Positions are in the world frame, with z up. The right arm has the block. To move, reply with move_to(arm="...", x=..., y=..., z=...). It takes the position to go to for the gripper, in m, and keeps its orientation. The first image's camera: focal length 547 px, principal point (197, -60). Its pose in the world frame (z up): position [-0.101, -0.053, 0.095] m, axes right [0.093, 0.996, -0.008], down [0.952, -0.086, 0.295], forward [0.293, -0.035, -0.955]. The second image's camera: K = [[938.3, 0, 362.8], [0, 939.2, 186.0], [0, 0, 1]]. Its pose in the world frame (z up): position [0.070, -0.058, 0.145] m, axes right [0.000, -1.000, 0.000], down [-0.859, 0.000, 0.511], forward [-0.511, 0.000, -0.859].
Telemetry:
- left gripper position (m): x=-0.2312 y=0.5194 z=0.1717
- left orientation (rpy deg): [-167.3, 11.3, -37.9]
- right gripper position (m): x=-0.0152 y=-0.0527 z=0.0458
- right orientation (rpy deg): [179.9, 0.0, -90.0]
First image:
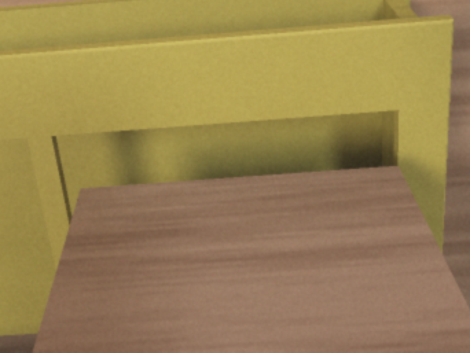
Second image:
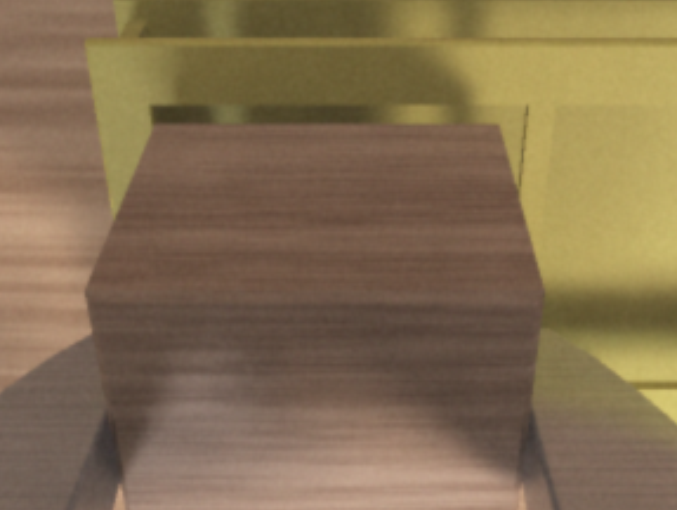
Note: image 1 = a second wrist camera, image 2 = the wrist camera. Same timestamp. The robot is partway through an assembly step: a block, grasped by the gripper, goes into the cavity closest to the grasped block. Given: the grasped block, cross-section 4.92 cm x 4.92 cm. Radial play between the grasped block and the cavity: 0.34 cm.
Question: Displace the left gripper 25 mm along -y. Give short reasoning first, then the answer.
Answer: Now at x=-0.2312 y=0.5194 z=0.1717
Move by x=0.0000 y=-0.0250 z=0.0000
x: -0.2312 + 0.0000 = -0.2312
y: 0.5194 - 0.0250 = 0.4944
z: 0.1717 + 0.0000 = 0.1717
Final answer: move_to(arm="left", x=-0.2312, y=0.4944, z=0.1717)
